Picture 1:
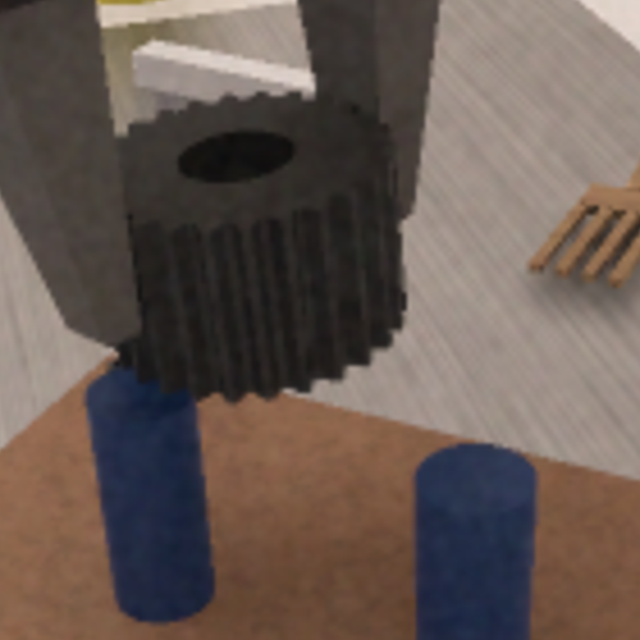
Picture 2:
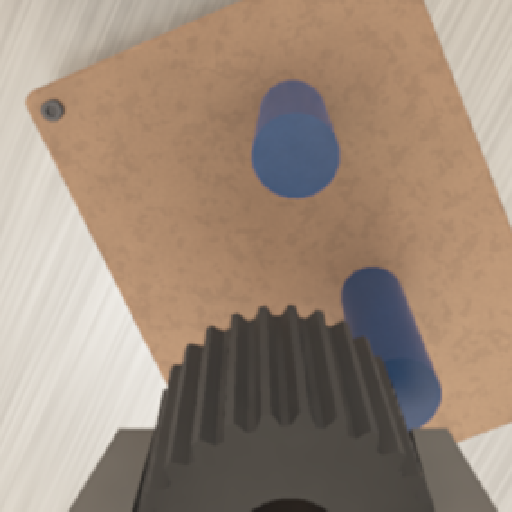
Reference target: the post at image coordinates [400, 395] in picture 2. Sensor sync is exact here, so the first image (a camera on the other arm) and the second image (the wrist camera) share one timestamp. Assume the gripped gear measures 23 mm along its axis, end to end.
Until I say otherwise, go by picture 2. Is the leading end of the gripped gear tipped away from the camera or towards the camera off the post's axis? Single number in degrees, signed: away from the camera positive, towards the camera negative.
-2
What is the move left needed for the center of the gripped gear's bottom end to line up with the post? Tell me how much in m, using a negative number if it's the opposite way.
-0.021
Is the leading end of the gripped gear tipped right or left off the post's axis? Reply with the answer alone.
left
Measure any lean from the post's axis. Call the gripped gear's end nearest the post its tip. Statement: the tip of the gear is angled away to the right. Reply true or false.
false
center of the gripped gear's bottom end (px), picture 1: (258,320)
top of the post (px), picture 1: (140,392)
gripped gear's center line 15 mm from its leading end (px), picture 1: (244,217)
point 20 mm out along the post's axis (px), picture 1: (122,248)
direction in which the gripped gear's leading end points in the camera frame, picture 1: [0.11, 0.79, 0.60]
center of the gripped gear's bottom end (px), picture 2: (278,411)
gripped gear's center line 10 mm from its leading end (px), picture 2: (281,460)
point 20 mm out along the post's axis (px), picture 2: (429,498)
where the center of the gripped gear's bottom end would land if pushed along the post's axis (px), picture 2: (278,405)
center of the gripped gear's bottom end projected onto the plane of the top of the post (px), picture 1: (259,329)
